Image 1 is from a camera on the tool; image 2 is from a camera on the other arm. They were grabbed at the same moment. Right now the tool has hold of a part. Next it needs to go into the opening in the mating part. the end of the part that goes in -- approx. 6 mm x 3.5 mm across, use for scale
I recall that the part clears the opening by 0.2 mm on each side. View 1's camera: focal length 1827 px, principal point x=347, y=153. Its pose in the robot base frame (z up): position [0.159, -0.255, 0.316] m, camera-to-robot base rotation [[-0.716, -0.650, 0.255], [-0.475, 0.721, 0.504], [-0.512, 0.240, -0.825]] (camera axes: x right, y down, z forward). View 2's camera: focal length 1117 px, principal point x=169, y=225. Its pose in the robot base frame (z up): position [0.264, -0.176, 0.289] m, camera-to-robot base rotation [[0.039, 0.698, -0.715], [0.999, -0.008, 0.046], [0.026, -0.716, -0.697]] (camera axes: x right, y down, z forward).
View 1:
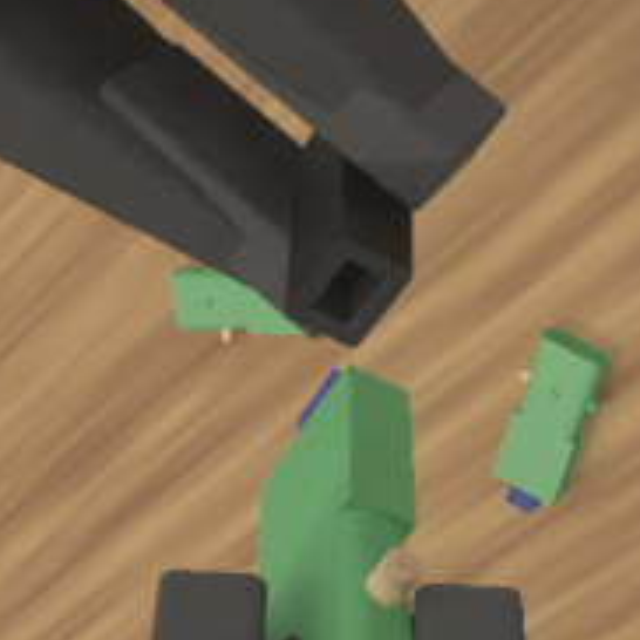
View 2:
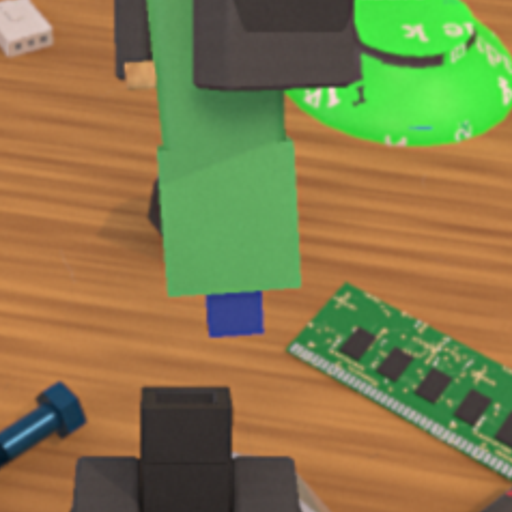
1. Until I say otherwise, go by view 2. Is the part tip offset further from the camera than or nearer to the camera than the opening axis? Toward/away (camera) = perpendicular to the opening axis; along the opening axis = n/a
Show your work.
View 2: leading end at x=235, y=331, opening at x=186, y=397
View 1: leading end at x=334, y=398, opening at x=348, y=294
Let g be the gap along the axis, d the offset away from view 2's camera, and s the offset to the right in view 2
s ≈ 5.3 mm
In view 2 it looks 7.1 mm out along the axis: 0.94 g + 0.33 d - 0.01 s = 7.1
In view 1 it looks -0.8 mm across the axis (right is positive): 0.85 d - 0.52 s = -0.8
Solving: g = 6.8 mm, d = 2.3 mm
So: Further

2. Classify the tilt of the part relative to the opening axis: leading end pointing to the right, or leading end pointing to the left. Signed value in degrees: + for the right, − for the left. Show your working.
Leading end at x=235, y=331
20 mm back along its center line: x=224, y=149
If it were straight, that would be at x=237, y=149
The difference has a component of 13.5 px to the left
At about 9.47 px/mm, that's 13.5 / 9.47 = 1.4 mm
Its back end leans asin(1.4 / 20) = 4° that way, so its leading end points to the right
So: 4

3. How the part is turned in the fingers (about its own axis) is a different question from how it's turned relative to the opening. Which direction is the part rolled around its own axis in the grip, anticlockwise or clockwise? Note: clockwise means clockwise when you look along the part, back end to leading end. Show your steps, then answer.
Across its leading end, its midline runs from x=208, y=333 to x=262, y=329
Square in the fingers, that would run from x=211, y=337 to x=258, y=326
So it's rolled about 28° clockwise
So: Clockwise
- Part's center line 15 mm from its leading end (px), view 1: x=334, y=522
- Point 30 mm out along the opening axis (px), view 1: x=337, y=559
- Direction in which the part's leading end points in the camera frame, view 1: [-0.01, -0.51, 0.86]
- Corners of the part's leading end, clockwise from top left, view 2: x=207, y=329, x=261, y=325, x=264, y=334, x=209, y=338
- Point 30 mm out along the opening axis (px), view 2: x=186, y=119
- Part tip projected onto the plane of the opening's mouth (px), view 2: x=234, y=390
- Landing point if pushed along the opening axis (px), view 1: x=336, y=346
